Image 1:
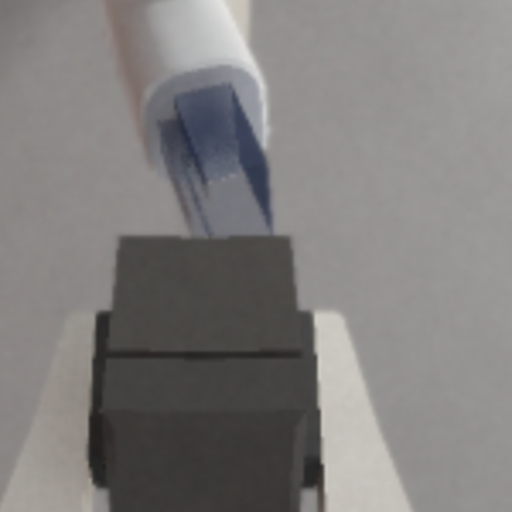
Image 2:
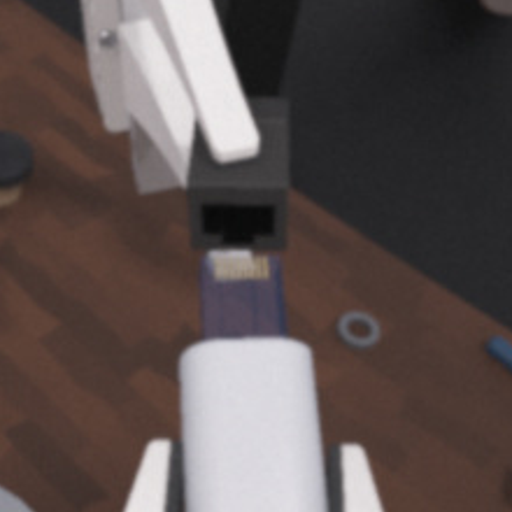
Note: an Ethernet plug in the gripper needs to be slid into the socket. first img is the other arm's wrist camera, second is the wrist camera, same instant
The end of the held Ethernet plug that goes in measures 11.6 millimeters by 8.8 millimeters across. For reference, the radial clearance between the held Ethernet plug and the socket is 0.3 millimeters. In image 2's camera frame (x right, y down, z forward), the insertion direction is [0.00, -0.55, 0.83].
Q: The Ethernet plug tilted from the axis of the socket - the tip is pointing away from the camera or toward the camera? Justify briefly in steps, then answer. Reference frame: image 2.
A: If it were straight, the Ethernet plug would be seen about 48° from end-on
It's seen about 63° from end-on
Its rear end leans 63 - 48 = 15° away from the camera, so its tip points toward the camera
=> toward

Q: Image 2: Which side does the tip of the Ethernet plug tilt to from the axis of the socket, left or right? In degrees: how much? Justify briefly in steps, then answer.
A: Tip at (238, 264)
30 mm back along its center line: (252, 458)
If it were straight, that would be at (230, 437)
The difference has a component of 23.1 px right
At about 7.72 px/mm, that's 23.1 / 7.72 = 3.0 mm
Its rear end leans asin(3.0 / 30) = 6° that way, so its tip points left
=> left, 6 degrees

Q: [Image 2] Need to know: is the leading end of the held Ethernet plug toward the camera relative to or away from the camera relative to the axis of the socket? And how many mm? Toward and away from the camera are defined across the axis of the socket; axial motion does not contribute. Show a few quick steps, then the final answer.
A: Image 2: tip at (238, 264), socket at (237, 220)
Image 1: tip at (241, 212), socket at (204, 299)
Let g be the gap along the axis, d the offset away from image 2's camera, and s the offset to the right in image 2
s ≈ 0.5 mm
In image 2 it looks 6.7 mm out along the axis: 0.71 g + 0.7 d = 6.7
In image 1 it looks 3.8 mm across the axis (right is positive): -1.0 d - 0.05 s = 3.8
Solving: g = 13.2 mm, d = -3.8 mm
=> toward, 3.8 mm

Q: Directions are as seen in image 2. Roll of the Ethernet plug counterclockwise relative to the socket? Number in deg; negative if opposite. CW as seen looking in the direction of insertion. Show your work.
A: Across its tip, its midline runs from (200, 264) to (277, 264)
Matched to the socket, that would run from (200, 266) to (277, 262)
So it's rolled about 6° clockwise
=> -6

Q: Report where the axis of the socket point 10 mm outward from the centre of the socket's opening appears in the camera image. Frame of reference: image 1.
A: (204, 236)

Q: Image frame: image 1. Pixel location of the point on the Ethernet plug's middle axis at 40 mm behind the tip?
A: (158, 11)

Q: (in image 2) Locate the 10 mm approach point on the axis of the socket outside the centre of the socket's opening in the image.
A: (235, 265)

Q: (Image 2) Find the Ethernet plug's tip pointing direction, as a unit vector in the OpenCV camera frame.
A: [-0.08, -0.74, 0.67]

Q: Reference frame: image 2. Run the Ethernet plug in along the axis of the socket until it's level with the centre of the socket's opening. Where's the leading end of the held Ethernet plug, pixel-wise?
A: (241, 203)

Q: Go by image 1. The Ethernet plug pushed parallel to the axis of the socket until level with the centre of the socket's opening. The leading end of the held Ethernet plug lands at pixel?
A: (245, 294)
